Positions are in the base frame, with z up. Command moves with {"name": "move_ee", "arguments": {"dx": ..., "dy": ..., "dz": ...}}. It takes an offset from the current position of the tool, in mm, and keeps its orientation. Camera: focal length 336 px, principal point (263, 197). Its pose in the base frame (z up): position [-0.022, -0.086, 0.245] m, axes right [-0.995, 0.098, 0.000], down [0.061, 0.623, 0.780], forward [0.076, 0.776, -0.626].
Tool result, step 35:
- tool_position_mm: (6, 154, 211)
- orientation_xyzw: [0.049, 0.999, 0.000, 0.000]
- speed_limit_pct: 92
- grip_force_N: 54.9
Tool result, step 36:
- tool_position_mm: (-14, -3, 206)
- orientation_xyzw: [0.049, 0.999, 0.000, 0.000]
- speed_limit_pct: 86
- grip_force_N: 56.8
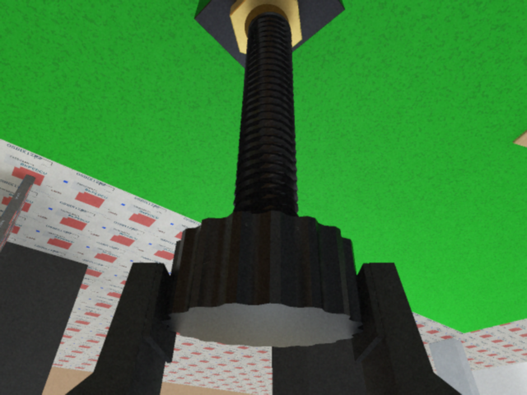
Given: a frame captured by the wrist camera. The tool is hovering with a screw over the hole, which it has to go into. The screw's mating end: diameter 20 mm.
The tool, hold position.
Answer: {"name": "move_ee", "arguments": {"dx": 0, "dy": 0, "dz": 0}}
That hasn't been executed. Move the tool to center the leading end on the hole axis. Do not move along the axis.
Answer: {"name": "move_ee", "arguments": {"dx": 1, "dy": -1, "dz": 0}}
